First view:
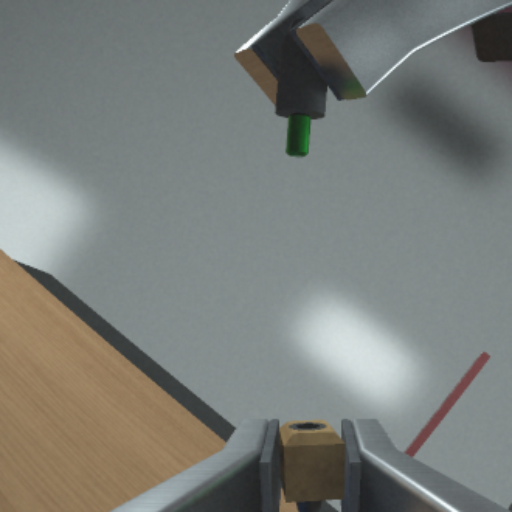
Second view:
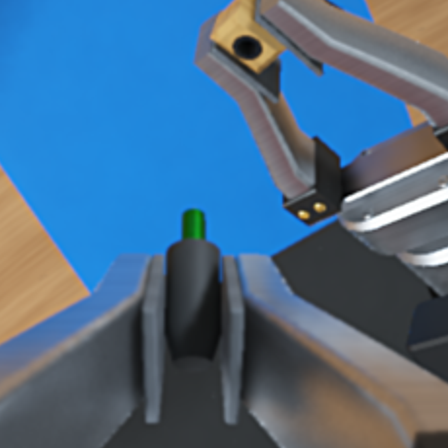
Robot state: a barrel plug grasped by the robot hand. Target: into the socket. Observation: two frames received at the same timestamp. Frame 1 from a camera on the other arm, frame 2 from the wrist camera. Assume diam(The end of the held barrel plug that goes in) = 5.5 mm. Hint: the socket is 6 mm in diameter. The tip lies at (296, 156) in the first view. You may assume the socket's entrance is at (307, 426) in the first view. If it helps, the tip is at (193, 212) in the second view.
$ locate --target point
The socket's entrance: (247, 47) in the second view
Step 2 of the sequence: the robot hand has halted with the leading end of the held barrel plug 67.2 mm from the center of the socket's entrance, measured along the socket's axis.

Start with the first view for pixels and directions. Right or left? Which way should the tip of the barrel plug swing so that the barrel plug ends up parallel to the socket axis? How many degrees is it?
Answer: right, 5°
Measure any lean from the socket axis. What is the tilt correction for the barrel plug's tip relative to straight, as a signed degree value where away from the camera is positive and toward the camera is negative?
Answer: -12°
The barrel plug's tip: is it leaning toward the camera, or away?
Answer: away
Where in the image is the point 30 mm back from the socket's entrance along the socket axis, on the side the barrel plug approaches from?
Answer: (305, 302)
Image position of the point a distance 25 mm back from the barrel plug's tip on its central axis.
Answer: (304, 63)
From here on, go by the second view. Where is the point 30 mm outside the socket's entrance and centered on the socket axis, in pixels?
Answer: (230, 108)
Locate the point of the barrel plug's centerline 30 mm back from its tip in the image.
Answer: (192, 333)
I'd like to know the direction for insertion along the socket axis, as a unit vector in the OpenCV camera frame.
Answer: [0.21, -0.85, 0.48]
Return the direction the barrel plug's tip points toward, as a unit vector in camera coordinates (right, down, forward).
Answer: [0.01, -0.91, 0.42]
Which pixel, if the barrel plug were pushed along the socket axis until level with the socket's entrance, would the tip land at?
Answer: (241, 48)
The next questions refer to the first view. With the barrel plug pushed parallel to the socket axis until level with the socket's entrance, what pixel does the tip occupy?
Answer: (301, 425)
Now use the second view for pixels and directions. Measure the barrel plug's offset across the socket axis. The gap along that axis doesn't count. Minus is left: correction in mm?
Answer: 2 mm
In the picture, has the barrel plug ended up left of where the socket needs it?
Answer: Yes
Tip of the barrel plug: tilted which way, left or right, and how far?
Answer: 12° to the left
